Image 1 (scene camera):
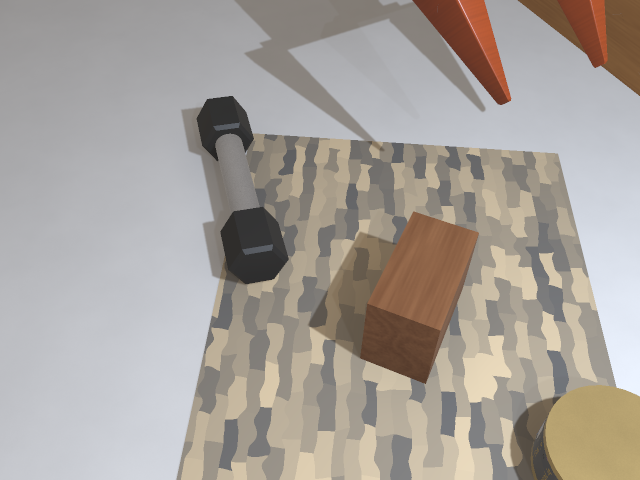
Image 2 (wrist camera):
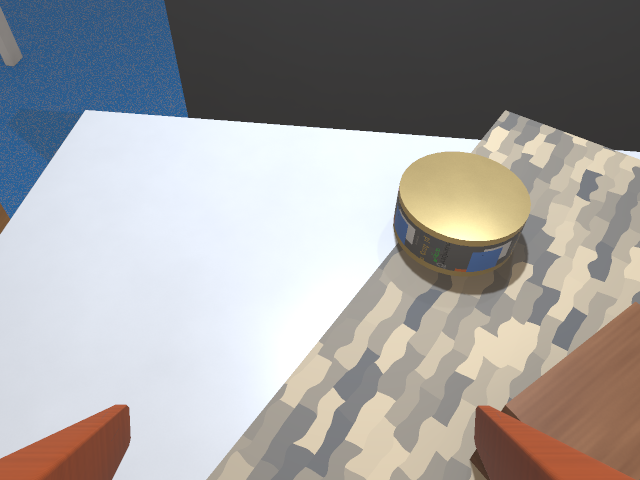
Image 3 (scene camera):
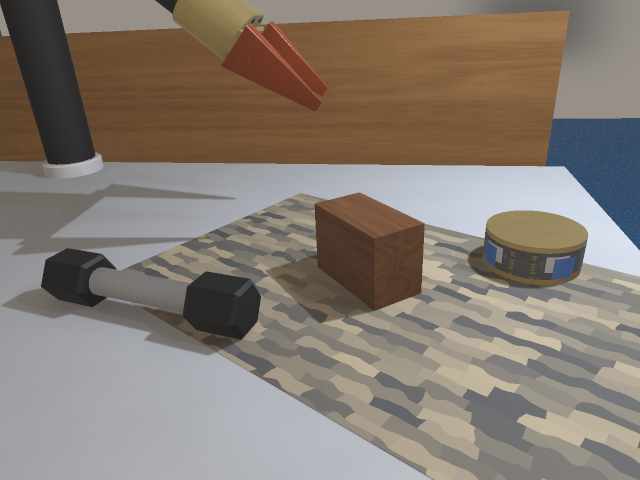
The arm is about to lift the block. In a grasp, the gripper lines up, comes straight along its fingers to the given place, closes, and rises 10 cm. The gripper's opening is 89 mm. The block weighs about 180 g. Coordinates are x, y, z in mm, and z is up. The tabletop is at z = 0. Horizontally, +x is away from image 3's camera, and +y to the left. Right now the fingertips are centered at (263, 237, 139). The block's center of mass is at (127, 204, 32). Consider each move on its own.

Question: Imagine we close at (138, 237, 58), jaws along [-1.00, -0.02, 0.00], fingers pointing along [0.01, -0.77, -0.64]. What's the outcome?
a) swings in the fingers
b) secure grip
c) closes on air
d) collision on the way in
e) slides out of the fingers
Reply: e

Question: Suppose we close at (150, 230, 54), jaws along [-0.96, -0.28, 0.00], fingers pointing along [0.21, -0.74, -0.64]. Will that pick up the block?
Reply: No

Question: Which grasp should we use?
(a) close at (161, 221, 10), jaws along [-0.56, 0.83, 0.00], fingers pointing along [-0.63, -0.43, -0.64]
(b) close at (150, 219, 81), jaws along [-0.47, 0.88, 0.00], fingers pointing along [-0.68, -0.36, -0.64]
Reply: (a)
